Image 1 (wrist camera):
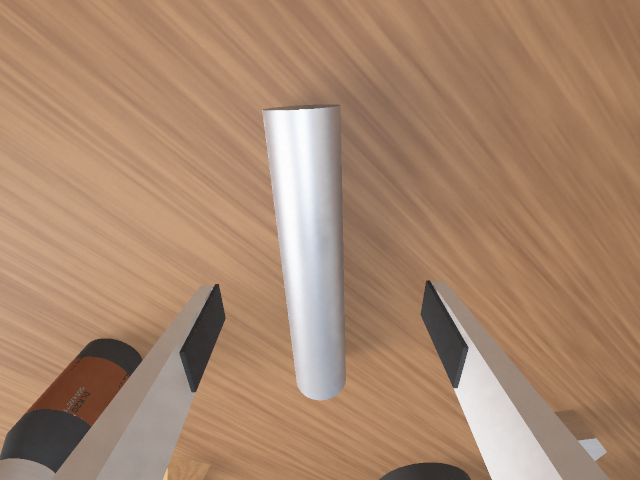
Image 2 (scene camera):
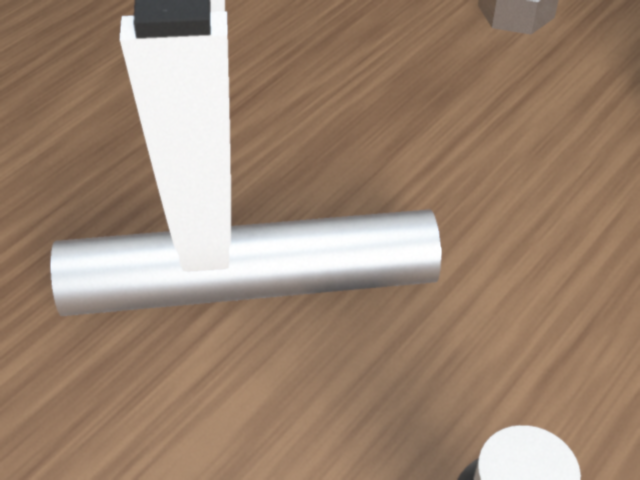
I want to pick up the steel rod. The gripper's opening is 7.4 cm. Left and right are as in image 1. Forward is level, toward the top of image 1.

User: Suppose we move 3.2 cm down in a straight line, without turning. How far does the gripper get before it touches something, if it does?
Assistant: All the way
